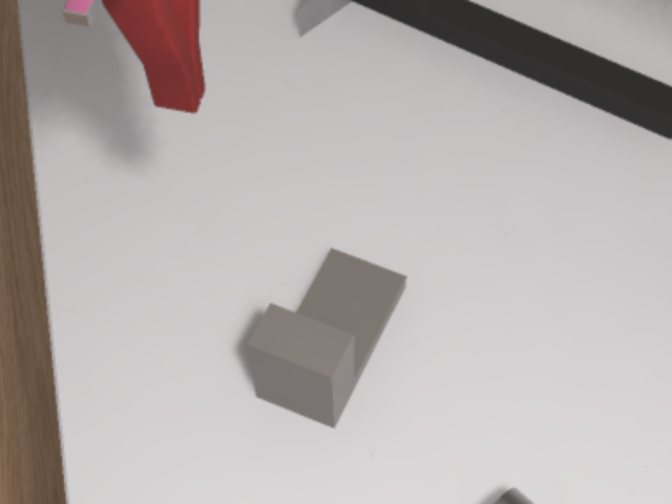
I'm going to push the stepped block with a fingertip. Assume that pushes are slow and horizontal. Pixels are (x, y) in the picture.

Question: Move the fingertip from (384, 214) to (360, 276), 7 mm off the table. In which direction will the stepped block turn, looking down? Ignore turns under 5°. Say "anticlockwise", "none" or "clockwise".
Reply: none
